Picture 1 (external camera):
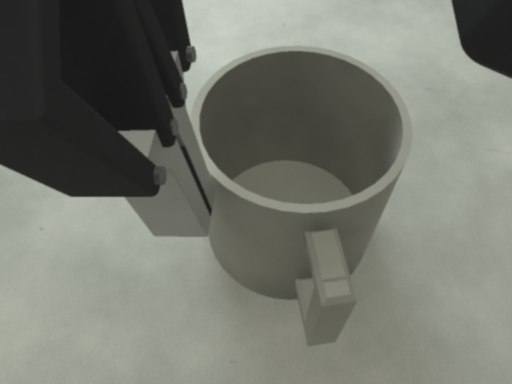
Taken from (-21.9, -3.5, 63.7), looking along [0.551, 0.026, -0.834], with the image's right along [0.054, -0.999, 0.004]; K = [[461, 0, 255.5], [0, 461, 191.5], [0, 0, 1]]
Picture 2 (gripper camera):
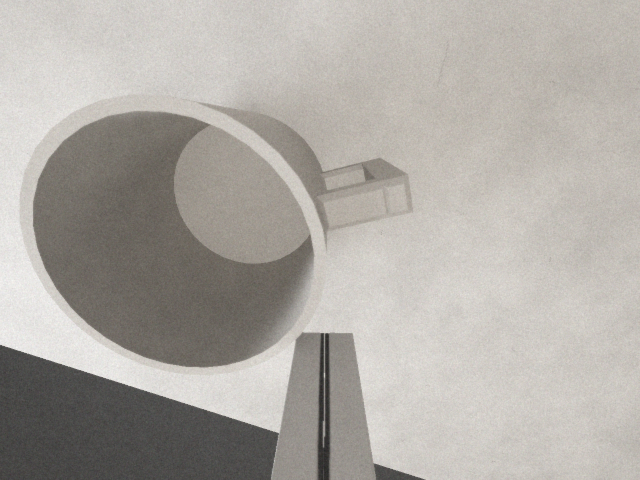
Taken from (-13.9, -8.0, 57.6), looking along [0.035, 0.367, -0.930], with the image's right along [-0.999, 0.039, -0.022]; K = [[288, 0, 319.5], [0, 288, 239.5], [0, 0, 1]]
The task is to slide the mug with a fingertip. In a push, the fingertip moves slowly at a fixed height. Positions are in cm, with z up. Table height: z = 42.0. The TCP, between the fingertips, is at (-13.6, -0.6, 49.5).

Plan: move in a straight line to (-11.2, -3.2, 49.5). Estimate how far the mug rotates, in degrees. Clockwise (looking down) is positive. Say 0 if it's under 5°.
0
